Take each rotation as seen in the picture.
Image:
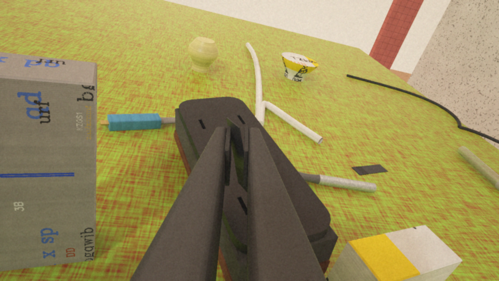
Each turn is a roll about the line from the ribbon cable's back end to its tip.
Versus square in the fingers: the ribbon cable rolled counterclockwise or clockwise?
Counterclockwise
